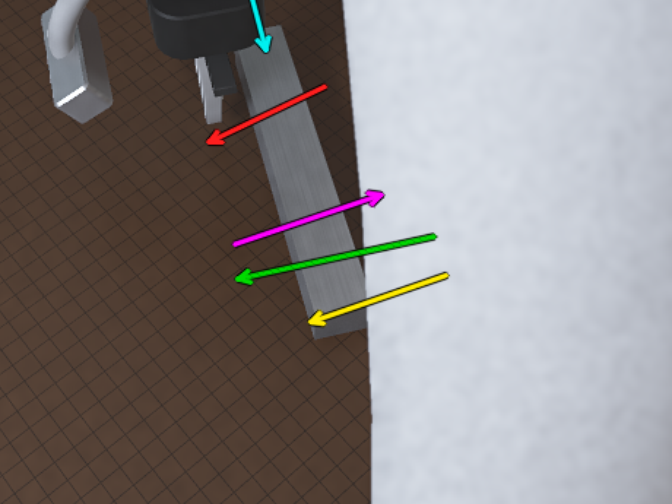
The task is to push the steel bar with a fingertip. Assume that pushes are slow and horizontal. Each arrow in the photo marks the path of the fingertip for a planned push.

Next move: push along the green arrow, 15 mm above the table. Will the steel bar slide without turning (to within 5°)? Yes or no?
No
